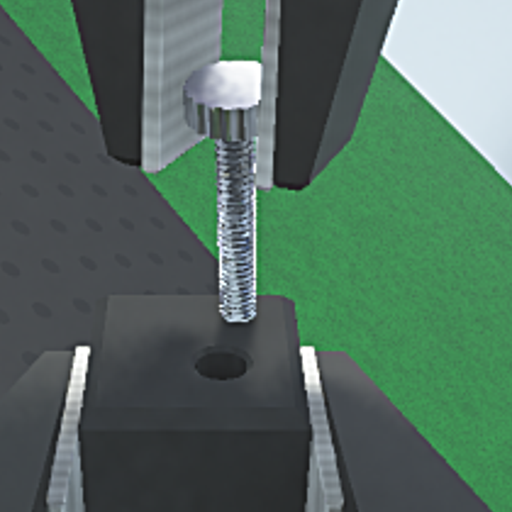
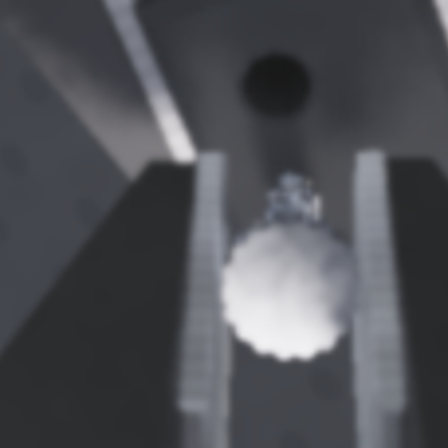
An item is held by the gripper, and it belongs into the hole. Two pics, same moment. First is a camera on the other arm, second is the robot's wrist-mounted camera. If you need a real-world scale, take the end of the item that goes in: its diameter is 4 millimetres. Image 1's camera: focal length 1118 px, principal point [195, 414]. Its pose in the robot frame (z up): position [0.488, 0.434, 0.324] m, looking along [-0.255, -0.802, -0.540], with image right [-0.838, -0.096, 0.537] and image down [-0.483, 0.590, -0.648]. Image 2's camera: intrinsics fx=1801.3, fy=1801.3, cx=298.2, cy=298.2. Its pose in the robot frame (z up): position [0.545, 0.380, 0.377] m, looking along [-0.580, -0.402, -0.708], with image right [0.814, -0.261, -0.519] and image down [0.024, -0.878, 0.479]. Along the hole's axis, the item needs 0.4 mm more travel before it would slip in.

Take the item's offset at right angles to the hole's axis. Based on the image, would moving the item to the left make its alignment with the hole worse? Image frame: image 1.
No
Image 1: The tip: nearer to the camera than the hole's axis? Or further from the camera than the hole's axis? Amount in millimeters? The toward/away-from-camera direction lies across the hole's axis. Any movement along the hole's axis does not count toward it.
Further, 9 mm
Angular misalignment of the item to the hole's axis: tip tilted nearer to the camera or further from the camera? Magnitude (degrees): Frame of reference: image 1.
Further, 8°
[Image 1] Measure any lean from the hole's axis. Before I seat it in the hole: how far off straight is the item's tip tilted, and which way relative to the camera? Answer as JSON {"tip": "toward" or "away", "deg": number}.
{"tip": "away", "deg": 8}
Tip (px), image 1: [238, 313]
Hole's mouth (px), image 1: [221, 362]
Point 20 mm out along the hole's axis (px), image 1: [224, 184]
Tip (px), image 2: [293, 197]
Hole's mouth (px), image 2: [276, 87]
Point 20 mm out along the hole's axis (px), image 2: [274, 175]
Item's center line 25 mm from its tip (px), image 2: [291, 280]
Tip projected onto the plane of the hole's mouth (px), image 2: [293, 195]
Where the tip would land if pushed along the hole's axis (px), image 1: [238, 316]
